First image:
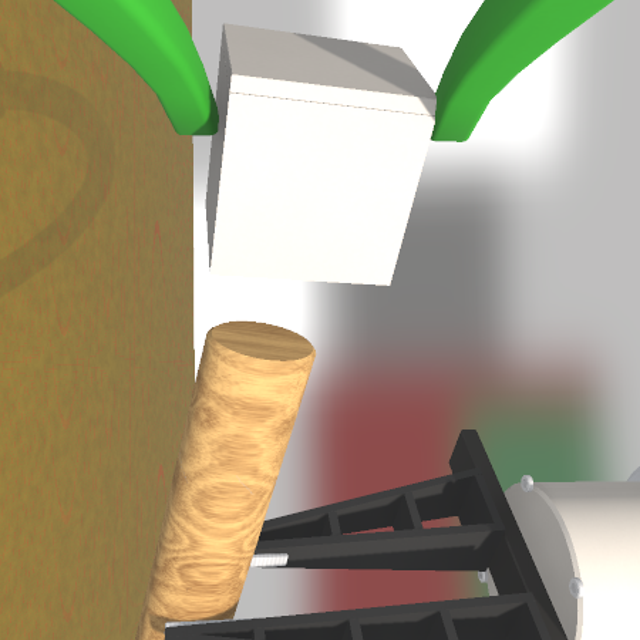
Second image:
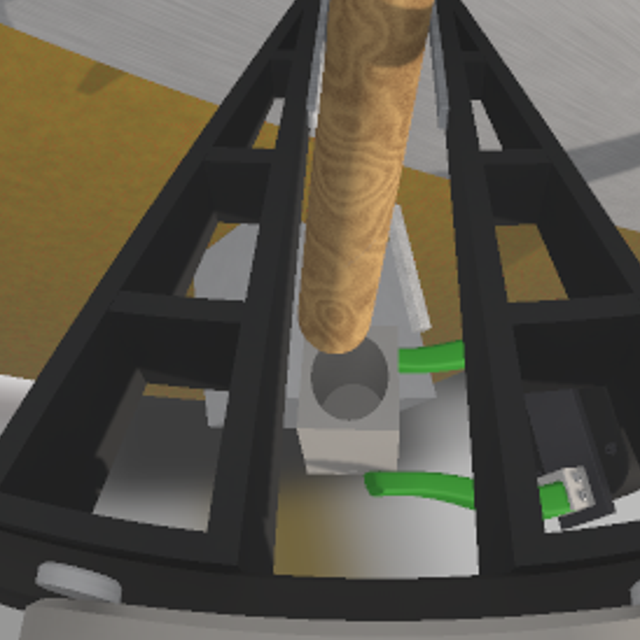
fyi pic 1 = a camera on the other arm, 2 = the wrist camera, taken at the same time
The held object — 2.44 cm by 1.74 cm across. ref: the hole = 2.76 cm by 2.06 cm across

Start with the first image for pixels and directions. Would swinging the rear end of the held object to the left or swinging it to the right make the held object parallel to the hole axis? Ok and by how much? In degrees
right, 5°
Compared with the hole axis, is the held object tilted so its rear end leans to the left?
yes
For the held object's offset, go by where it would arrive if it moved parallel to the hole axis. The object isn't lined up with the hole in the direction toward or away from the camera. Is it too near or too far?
Too far
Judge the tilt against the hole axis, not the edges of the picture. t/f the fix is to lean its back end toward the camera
false
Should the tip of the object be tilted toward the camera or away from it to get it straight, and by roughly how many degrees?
Toward the camera, 9°
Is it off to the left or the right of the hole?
left
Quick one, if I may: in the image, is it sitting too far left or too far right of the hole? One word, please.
left
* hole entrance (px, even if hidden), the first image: (293,242)
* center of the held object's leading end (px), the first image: (263,340)
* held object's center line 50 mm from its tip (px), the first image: (216,512)
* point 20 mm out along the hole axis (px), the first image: (278,324)
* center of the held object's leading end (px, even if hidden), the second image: (334,316)
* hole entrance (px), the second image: (349,375)
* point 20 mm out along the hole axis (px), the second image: (347,338)
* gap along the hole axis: 26.8 mm
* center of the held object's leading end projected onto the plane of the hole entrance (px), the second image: (338,368)
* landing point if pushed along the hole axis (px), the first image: (281,233)
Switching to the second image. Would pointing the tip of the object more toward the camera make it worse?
Yes
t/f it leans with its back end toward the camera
false
